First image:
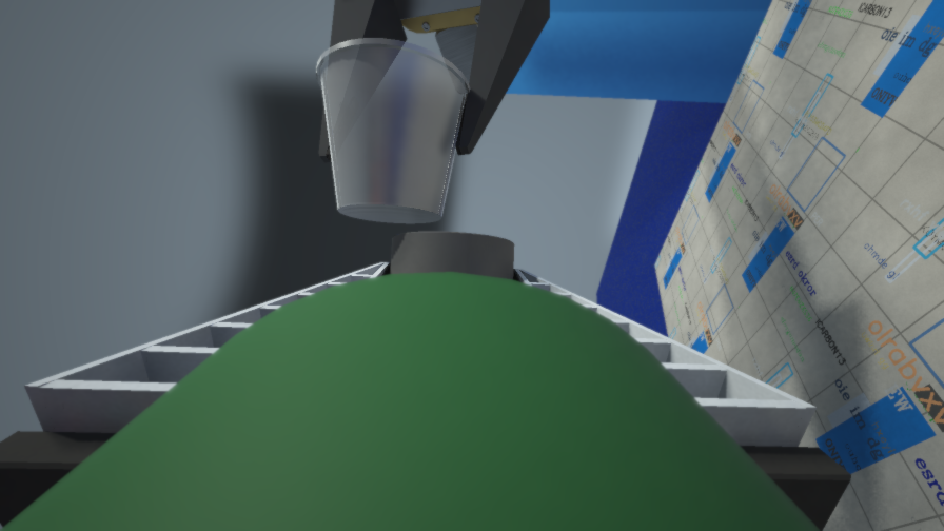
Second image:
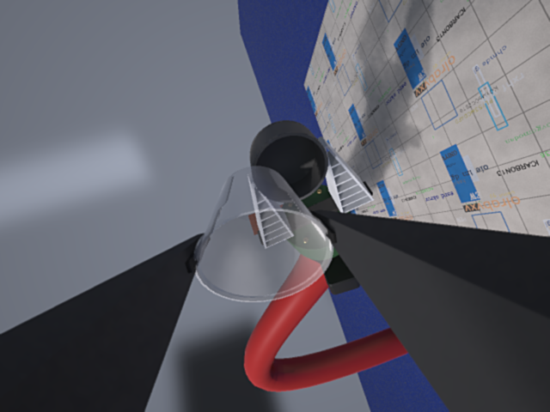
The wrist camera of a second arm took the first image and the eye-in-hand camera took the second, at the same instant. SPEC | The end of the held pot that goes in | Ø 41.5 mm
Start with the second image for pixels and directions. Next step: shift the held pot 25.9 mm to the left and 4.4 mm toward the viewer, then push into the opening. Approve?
No. That move goes the wrong way. Swing the held pot's rear end 2 deg toward the viewer, pivoting on its leading end. Move the held pot 25.9 mm to the right and 4.4 mm toward the viewer. Then guide it straight in.
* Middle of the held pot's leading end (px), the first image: (391, 215)
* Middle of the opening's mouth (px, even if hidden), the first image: (453, 242)
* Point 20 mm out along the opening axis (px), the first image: (456, 194)
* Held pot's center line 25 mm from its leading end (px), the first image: (394, 155)
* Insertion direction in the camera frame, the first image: [-0.04, 1.00, -0.08]
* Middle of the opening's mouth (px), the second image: (290, 170)
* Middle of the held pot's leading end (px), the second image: (255, 196)
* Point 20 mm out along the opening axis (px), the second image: (297, 186)
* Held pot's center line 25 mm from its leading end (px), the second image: (259, 222)
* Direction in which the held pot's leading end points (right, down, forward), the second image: [-0.14, -0.61, 0.78]
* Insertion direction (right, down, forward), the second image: [-0.14, -0.58, 0.80]
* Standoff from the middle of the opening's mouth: 9.9 mm
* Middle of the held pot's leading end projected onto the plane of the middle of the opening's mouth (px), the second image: (254, 188)
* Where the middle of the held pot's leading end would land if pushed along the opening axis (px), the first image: (390, 238)
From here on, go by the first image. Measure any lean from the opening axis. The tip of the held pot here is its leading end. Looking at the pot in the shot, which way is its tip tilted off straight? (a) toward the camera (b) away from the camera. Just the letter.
b
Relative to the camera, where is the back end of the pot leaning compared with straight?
Toward the camera
